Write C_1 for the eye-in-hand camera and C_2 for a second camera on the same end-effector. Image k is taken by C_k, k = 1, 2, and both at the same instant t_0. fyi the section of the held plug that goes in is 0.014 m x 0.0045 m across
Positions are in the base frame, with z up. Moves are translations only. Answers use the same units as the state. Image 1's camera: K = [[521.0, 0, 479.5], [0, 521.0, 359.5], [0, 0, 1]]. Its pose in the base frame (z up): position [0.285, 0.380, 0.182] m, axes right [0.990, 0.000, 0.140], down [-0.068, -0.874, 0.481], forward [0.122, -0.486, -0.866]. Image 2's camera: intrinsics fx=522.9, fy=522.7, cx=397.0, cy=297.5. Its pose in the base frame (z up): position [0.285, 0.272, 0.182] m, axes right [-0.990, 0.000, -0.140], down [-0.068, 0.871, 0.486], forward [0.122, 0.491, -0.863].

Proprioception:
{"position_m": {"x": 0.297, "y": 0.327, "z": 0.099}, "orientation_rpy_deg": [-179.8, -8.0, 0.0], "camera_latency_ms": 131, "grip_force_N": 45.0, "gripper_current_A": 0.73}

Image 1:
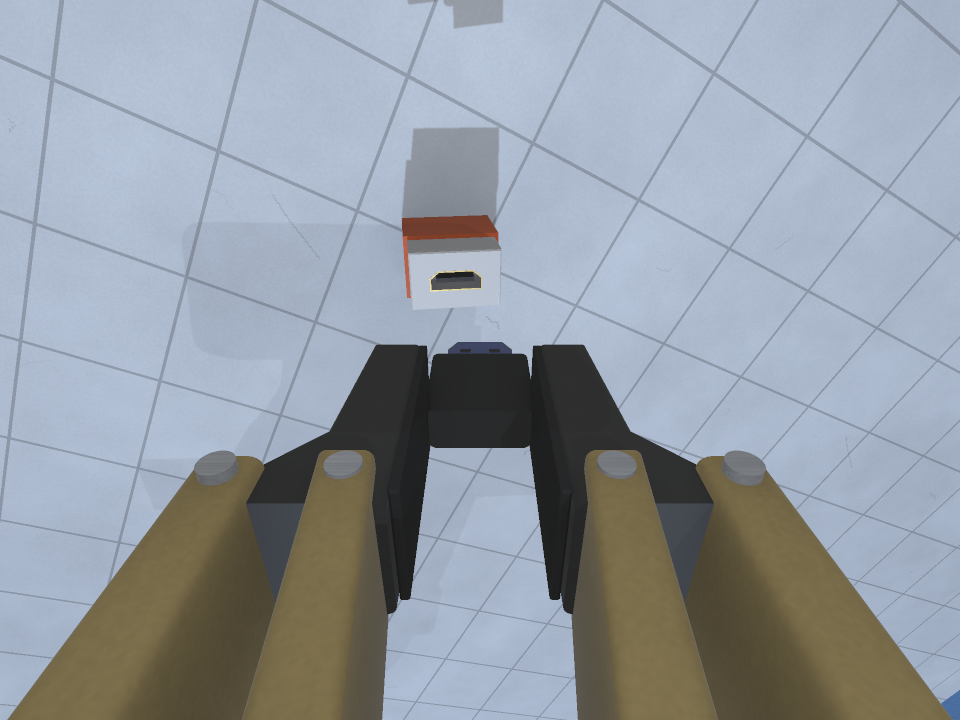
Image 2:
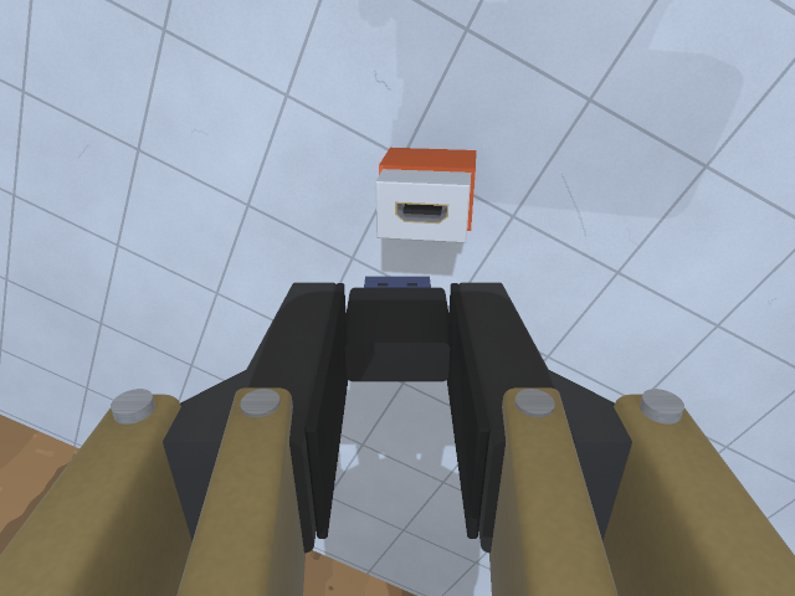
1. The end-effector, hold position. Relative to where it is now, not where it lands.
{"x": 0.000, "y": 0.000, "z": 0.000}
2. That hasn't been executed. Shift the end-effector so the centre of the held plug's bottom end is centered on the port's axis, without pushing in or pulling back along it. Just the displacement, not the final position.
{"x": -0.001, "y": 0.000, "z": 0.000}
